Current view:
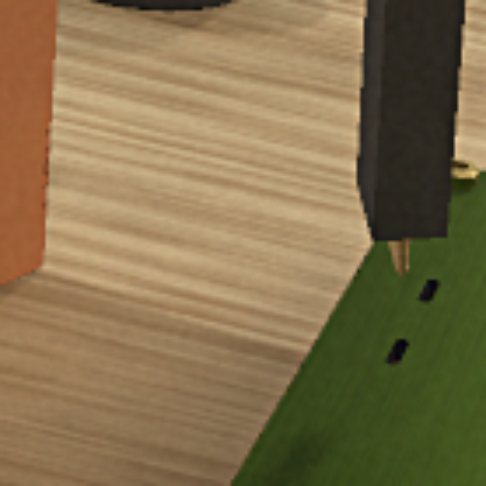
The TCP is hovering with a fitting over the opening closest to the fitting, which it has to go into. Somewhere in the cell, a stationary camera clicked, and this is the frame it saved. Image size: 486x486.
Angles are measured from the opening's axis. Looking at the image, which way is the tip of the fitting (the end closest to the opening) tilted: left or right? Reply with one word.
right
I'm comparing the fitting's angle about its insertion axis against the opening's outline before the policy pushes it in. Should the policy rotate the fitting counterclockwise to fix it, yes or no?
No.
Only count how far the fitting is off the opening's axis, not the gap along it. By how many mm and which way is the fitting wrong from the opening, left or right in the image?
1.1 mm left
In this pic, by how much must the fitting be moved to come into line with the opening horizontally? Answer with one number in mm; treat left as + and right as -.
-1.1 mm
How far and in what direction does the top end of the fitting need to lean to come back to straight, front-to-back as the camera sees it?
14° away from the camera
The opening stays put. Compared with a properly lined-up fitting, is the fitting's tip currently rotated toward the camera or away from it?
The tip is rotated 14° away from the camera.
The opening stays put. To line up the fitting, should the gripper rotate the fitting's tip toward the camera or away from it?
Rotate the tip 14° toward the camera.
